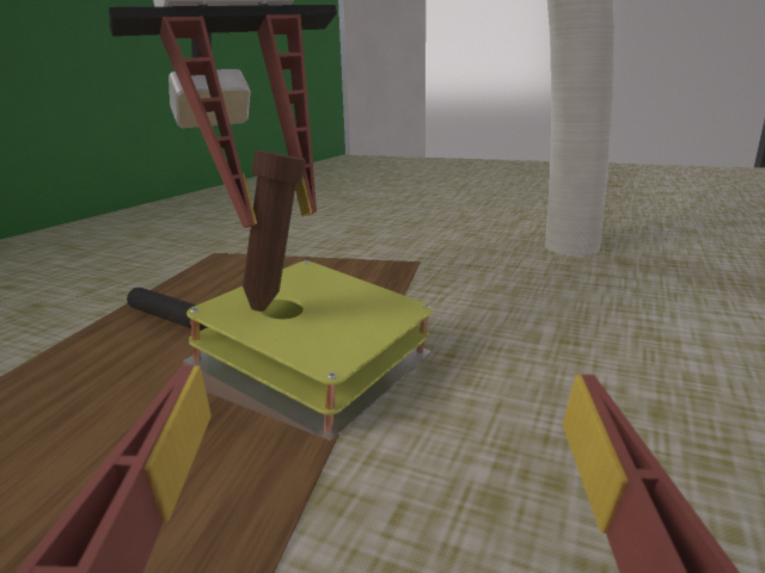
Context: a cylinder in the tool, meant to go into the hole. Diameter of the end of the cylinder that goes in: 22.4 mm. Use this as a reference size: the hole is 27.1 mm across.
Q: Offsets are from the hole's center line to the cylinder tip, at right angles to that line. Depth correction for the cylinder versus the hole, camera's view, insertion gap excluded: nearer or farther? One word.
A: farther
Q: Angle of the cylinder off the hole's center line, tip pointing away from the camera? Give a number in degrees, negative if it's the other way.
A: -10
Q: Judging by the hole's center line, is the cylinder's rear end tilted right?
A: Yes
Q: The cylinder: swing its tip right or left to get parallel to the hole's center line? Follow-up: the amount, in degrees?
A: 7° right
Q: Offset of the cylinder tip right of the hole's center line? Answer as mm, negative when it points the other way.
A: -14.8
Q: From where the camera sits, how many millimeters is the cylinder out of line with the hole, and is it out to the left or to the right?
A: 14.8 mm, to the left
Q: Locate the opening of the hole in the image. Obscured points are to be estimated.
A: (282, 307)
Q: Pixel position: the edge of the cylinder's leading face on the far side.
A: (258, 306)
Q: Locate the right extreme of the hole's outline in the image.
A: (303, 307)
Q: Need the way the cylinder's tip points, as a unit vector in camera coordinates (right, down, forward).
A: [-0.19, 0.95, 0.24]
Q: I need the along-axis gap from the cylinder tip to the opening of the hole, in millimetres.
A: 4.6
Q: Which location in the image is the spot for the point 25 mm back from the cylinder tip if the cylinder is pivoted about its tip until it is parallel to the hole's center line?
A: (258, 272)
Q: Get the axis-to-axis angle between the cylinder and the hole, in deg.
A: 12
